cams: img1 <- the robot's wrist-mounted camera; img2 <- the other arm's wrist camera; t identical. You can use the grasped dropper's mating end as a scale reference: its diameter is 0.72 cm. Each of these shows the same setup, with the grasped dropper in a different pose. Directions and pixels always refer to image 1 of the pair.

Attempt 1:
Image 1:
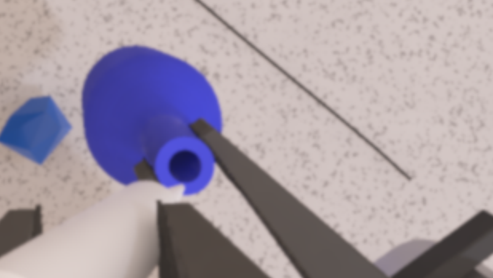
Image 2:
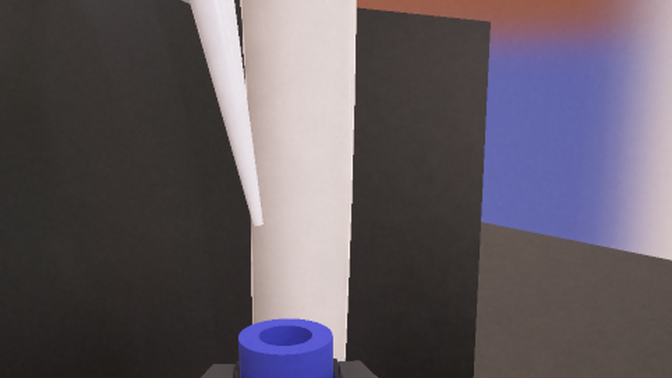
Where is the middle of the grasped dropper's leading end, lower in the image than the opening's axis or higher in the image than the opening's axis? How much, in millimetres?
1.1 mm lower
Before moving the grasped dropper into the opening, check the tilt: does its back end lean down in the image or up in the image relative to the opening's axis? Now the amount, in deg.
6° up
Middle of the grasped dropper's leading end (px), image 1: (181, 187)
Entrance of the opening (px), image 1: (185, 166)
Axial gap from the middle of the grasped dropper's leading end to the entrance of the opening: 16.9 mm

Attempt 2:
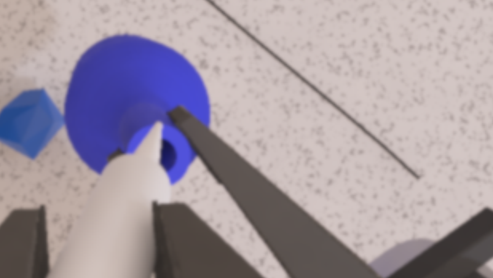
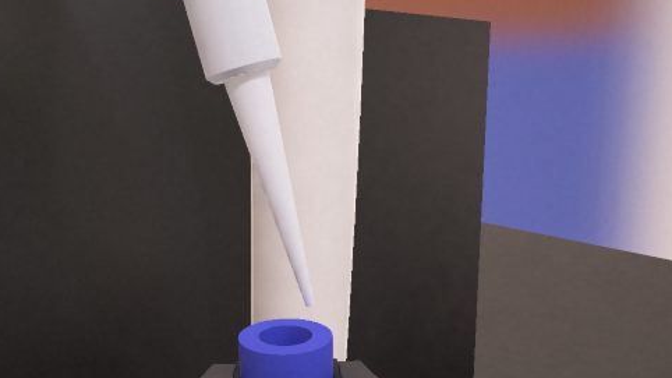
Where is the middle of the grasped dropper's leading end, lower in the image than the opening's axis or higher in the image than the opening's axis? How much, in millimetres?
7.4 mm higher
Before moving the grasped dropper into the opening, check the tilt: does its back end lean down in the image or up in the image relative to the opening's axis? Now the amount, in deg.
7° down
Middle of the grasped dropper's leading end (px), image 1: (158, 125)
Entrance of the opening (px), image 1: (158, 156)
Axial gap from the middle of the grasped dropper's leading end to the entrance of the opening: 2.5 mm

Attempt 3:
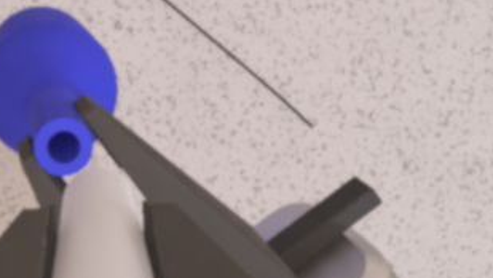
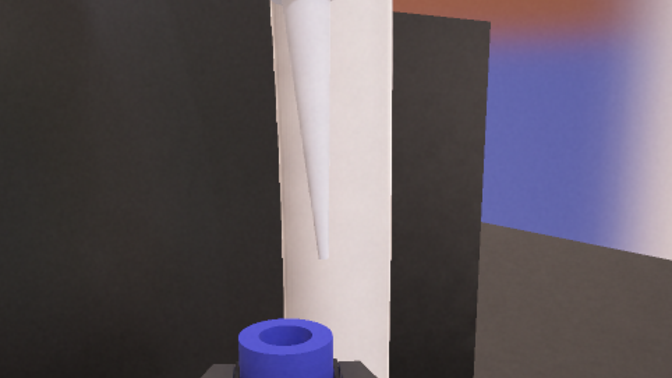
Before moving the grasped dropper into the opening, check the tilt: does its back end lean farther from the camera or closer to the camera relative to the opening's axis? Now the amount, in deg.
7° closer
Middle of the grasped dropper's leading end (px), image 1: (95, 156)
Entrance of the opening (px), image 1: (63, 147)
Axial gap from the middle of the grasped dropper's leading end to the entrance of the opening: 12.5 mm

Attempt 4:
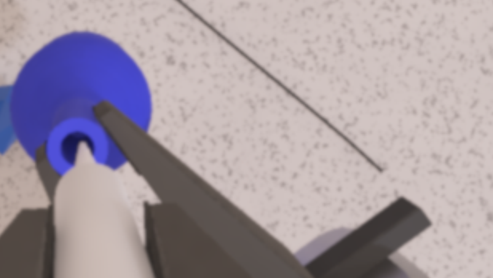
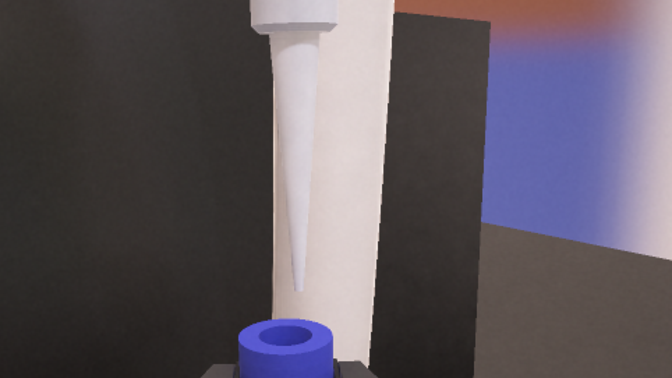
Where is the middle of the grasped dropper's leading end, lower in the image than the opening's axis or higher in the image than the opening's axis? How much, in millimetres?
2.1 mm higher
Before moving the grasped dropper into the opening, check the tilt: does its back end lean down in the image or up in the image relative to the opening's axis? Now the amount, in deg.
2° down
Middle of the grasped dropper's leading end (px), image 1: (82, 145)
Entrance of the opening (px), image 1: (77, 148)
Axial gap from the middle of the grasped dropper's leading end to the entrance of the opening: 6.8 mm

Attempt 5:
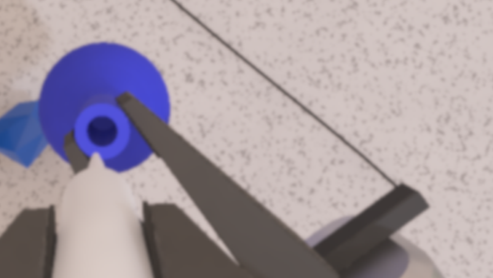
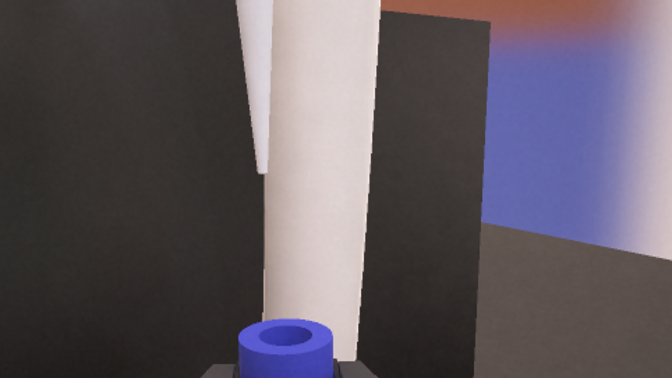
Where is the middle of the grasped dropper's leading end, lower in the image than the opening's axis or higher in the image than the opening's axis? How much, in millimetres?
2.6 mm lower
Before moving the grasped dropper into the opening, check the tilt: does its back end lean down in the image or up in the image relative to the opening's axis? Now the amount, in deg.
3° down
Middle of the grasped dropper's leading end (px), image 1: (95, 156)
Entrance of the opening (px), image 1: (102, 131)
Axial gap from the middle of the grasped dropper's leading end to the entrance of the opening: 25.2 mm
